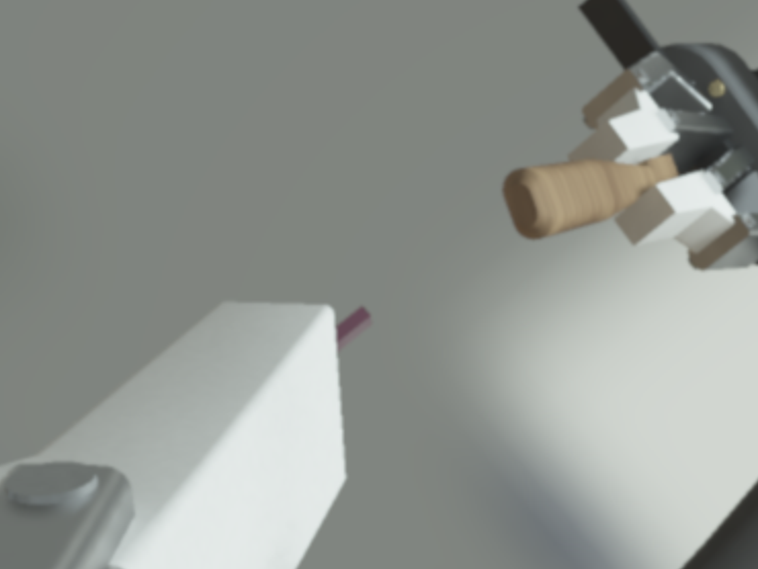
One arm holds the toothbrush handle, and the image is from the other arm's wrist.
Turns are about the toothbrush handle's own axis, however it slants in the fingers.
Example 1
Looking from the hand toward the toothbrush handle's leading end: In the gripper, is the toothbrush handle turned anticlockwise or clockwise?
anticlockwise
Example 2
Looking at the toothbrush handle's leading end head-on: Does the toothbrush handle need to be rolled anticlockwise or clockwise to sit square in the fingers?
anticlockwise
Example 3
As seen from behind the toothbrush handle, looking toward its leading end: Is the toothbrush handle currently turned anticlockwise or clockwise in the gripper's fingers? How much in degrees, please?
anticlockwise, 18°
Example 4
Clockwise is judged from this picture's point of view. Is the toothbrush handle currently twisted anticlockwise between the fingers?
no
